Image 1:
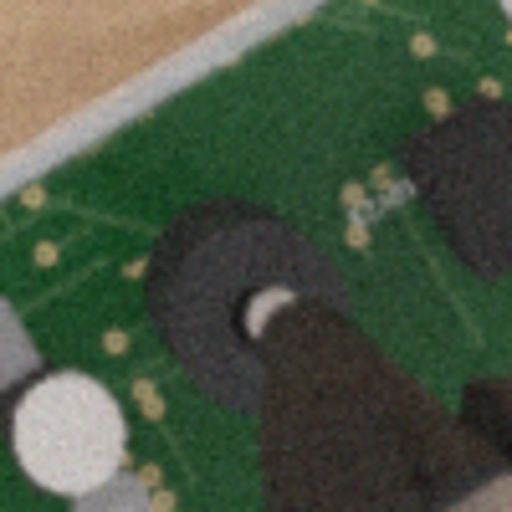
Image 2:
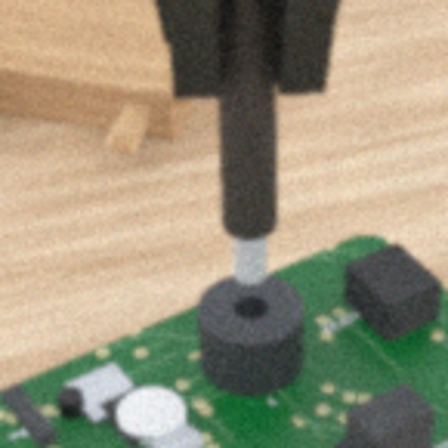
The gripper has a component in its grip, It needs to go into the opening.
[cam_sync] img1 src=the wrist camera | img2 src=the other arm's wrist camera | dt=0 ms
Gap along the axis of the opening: 4.5 mm
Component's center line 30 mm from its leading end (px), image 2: [246, 53]
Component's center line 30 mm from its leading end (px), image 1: [420, 462]
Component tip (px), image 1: [277, 319]
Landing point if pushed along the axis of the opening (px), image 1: [260, 302]
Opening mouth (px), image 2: [251, 307]
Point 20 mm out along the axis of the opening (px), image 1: [343, 403]

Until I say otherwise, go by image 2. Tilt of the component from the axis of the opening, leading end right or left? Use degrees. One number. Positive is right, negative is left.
0
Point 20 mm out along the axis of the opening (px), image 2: [248, 171]

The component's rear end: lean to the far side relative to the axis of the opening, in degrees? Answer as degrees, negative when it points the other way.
0
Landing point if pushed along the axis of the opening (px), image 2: [251, 302]
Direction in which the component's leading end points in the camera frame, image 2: [-0.02, 0.71, 0.70]

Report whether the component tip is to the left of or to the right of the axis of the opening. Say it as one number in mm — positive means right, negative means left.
0.0
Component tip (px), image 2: [250, 273]
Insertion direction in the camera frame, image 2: [-0.02, 0.71, 0.70]
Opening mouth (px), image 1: [259, 318]
